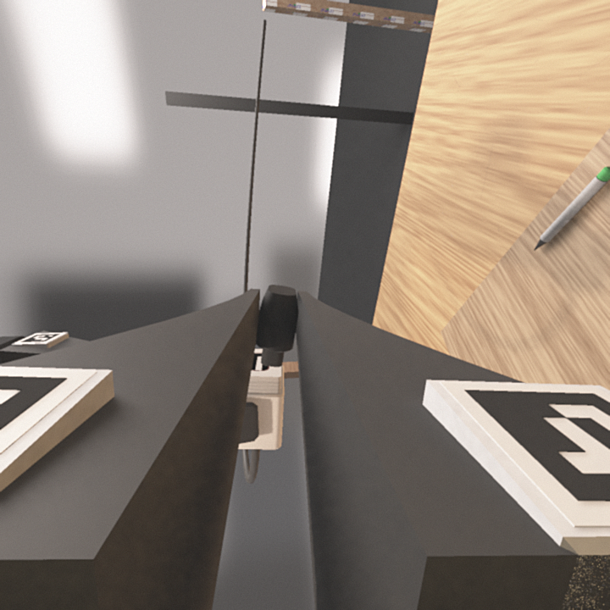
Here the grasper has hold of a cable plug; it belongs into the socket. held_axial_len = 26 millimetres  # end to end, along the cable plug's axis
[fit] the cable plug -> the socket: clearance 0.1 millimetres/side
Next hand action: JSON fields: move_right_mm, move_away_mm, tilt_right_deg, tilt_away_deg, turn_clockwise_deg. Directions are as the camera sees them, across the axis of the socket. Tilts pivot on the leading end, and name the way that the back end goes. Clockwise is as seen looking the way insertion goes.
{"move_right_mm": -4.9, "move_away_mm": 18.5, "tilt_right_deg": -6, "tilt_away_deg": -1, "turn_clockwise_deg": 0}

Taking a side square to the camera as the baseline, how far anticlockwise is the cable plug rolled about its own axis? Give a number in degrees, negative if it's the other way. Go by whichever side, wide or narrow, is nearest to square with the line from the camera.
2

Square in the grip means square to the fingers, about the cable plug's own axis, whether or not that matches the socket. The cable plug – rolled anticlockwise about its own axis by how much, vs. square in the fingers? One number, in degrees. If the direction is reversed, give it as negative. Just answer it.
0
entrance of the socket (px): [259, 361]
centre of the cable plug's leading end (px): [271, 357]
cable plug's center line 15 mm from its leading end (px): [277, 318]
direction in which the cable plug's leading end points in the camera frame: [-0.16, 0.97, 0.20]
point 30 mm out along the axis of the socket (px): [262, 293]
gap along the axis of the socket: 9 mm
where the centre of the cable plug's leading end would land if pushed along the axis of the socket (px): [270, 380]
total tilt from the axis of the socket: 6°
